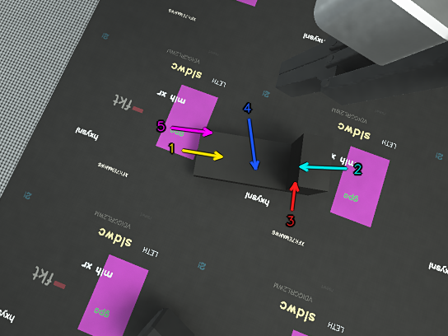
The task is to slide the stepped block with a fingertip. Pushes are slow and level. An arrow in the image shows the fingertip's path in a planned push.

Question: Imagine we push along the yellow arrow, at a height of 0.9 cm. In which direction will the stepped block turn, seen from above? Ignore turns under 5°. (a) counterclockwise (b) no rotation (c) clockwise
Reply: b
